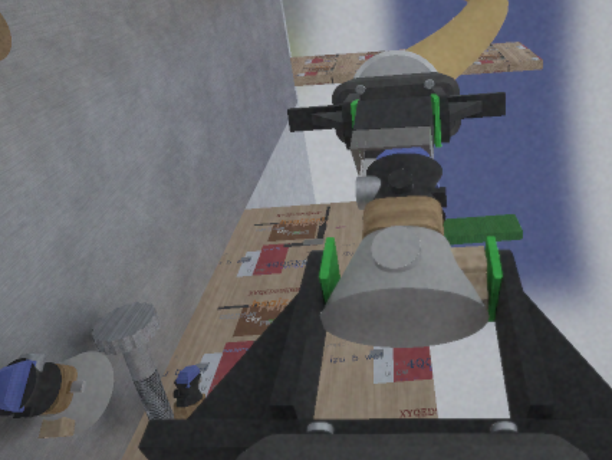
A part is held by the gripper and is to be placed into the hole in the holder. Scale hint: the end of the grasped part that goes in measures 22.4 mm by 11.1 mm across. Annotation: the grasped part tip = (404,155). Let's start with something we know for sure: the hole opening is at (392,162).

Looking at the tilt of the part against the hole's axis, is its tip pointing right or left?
Left
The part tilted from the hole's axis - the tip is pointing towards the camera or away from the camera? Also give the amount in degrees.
Away, 1.8 degrees
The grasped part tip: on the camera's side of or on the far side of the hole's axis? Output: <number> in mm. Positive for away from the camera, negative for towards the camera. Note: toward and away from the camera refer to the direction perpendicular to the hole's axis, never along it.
-10.6
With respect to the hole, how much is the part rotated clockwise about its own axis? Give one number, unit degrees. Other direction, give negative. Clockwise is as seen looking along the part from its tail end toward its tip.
1.0
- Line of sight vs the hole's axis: 49.1 degrees
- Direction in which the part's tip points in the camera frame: [0.00, -0.75, 0.66]
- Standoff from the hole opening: 6.1 mm
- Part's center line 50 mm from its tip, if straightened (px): (396,292)
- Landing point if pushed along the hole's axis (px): (405,143)
